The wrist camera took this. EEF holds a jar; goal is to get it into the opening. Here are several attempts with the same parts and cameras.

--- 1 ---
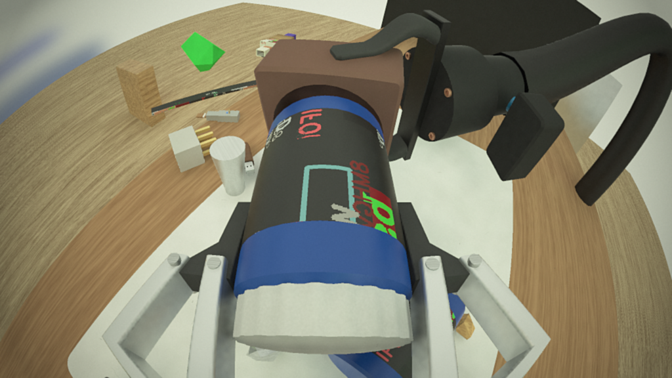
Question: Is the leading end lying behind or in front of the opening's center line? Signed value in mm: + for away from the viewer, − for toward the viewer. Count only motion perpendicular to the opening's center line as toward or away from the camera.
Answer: -3
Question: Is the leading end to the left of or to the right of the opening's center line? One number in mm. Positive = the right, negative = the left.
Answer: 1
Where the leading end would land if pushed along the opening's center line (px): [330, 127]
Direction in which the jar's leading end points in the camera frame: [-0.02, -0.76, 0.65]
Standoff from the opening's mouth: 11 mm

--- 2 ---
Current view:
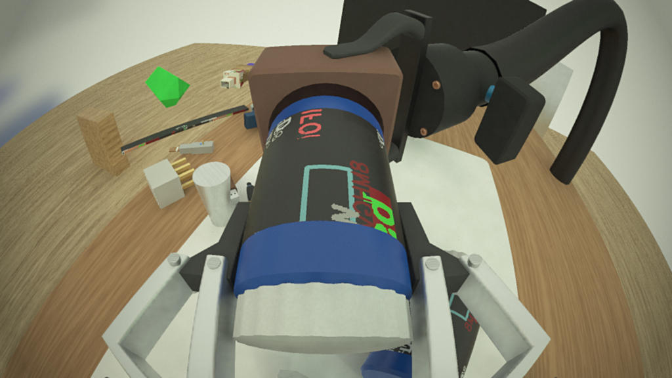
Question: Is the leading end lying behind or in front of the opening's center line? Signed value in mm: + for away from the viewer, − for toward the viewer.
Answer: 0
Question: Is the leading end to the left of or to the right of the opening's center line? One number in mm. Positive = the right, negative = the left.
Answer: 0
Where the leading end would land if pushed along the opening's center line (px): [325, 134]
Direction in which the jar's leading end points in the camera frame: [-0.02, -0.76, 0.65]
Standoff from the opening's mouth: 7 mm

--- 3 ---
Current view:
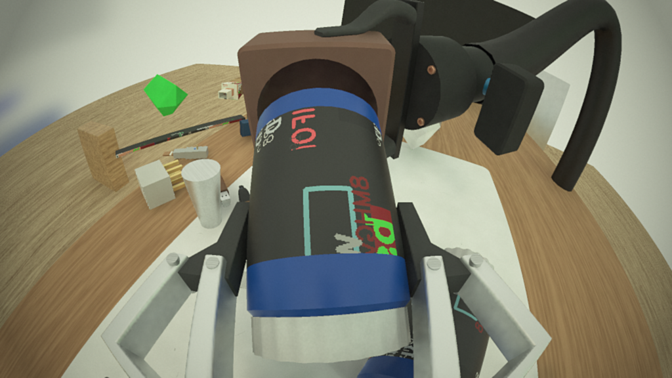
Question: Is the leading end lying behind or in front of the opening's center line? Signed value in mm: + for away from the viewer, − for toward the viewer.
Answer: 2
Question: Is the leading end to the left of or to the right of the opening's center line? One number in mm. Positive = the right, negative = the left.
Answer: 1
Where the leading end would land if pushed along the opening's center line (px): [318, 121]
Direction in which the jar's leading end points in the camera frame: [-0.08, -0.89, 0.45]
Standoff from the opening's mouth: 9 mm

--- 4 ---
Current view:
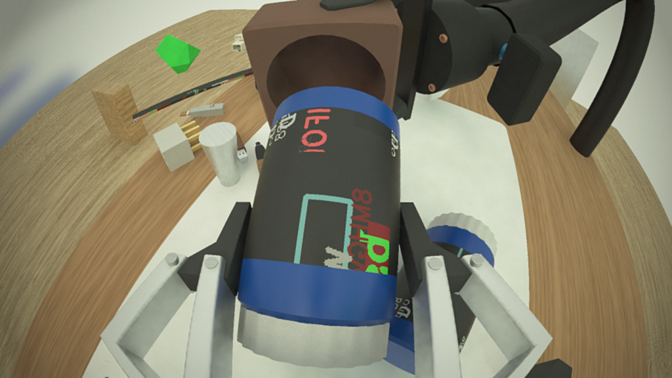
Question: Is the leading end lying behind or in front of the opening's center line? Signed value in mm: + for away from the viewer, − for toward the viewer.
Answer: 5
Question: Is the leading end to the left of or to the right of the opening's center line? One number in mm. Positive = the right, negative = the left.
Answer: 7
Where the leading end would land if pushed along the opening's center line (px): [338, 97]
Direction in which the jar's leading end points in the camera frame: [0.10, -0.92, 0.38]
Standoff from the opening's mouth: 21 mm

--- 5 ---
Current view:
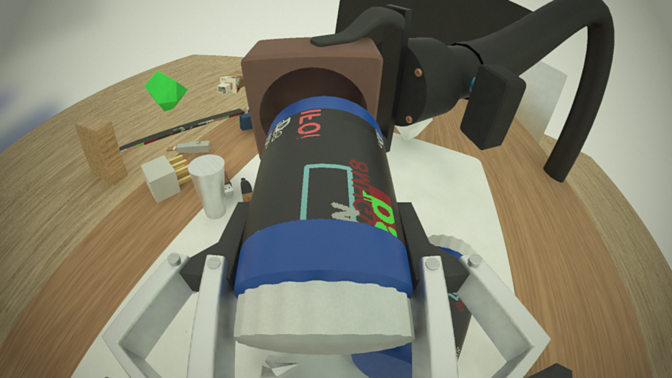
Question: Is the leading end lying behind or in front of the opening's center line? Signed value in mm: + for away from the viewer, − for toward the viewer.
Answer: 3
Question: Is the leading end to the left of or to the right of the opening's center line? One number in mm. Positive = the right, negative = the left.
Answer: 6
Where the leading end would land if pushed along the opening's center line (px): [325, 123]
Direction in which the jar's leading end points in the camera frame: [-0.03, -0.75, 0.66]
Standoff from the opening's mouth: 19 mm

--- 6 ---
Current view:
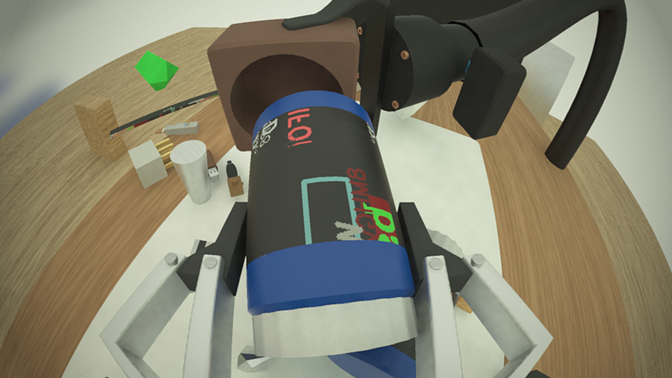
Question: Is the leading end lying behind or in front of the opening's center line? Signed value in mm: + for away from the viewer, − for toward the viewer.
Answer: 3
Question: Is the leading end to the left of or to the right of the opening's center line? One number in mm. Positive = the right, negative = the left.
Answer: 15
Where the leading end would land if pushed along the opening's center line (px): [314, 115]
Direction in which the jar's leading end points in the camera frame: [-0.13, -0.84, 0.53]
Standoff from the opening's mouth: 15 mm

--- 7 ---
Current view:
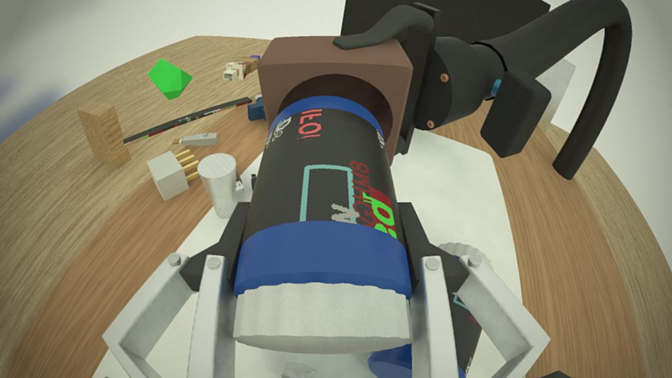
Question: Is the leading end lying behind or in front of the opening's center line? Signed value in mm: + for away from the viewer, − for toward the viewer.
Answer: 4
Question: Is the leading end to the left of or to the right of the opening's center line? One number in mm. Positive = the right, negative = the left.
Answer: -4
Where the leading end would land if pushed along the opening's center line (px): [326, 131]
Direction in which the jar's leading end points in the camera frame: [-0.02, -0.76, 0.65]
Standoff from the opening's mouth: 9 mm

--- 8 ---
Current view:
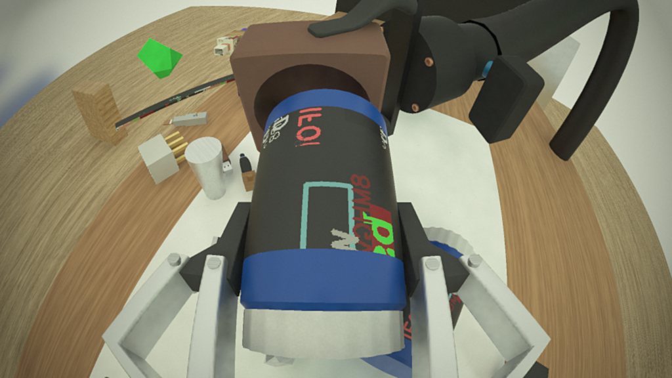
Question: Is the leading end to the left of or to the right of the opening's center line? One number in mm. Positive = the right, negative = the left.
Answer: 7
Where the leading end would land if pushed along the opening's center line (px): [326, 114]
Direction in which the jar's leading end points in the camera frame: [-0.01, -0.87, 0.50]
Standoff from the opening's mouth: 13 mm
